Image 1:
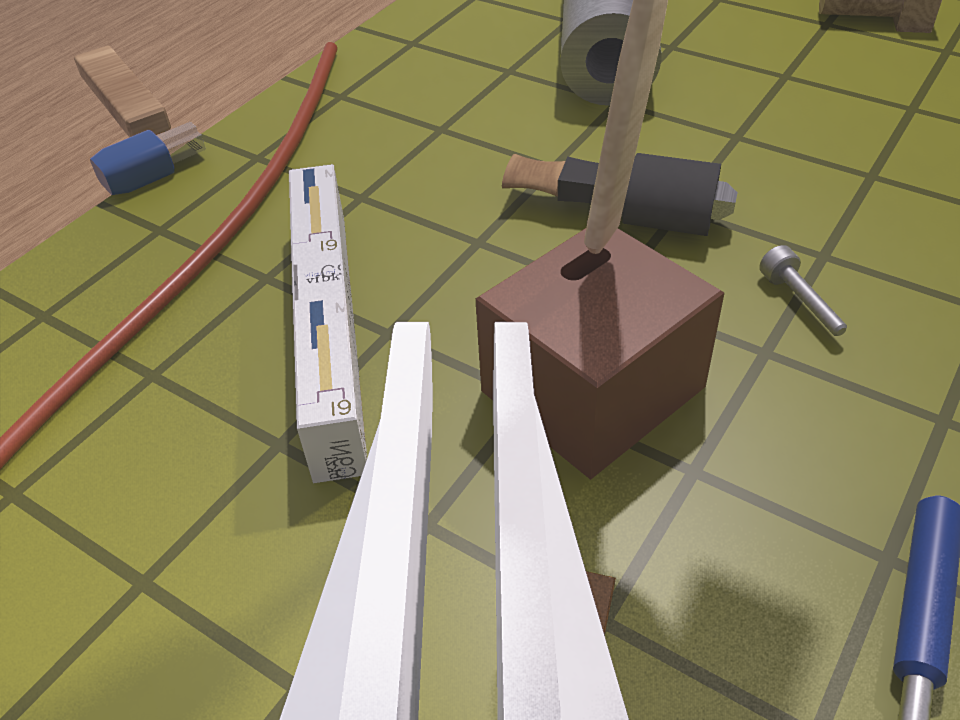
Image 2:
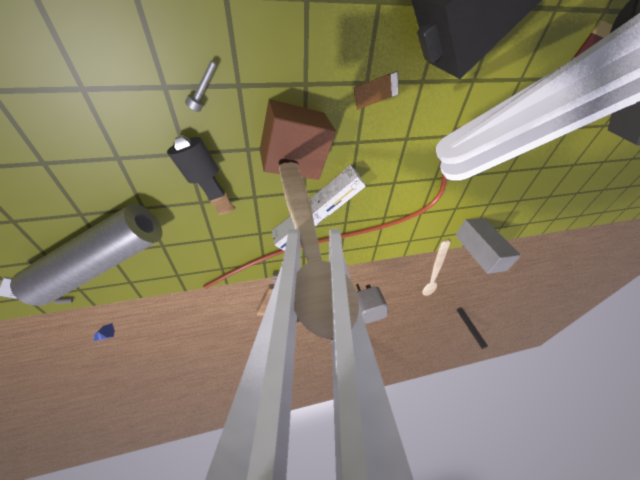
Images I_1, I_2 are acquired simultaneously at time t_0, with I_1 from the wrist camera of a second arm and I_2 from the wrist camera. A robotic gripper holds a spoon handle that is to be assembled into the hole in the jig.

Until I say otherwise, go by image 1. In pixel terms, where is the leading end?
(599, 243)

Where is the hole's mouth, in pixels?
(585, 263)

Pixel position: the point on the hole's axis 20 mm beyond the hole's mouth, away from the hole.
(588, 204)

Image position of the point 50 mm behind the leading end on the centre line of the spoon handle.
(634, 77)

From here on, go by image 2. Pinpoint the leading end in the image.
(288, 164)

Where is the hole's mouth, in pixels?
(288, 163)

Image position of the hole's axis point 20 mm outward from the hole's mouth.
(292, 176)

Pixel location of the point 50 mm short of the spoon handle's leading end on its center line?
(297, 197)

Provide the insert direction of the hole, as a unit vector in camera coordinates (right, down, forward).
[-0.24, -0.70, 0.68]

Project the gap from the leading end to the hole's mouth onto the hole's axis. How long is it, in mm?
7.0 mm

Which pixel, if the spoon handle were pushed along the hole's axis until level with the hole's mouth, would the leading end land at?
(286, 160)

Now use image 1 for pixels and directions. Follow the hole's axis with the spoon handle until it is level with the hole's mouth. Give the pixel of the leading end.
(598, 263)

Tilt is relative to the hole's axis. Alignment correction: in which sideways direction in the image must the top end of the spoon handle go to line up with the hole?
Left

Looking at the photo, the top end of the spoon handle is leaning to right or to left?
right

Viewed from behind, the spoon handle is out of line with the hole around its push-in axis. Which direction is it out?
Counterclockwise

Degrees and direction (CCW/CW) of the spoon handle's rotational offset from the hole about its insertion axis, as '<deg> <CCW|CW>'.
18 CCW

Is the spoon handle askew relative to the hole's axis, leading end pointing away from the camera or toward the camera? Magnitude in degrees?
Away, 1°

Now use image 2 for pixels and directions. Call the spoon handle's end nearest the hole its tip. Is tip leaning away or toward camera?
away

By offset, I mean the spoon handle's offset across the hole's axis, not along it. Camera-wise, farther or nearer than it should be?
Nearer

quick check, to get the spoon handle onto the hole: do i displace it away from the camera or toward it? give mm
away from the camera, 3.3 mm
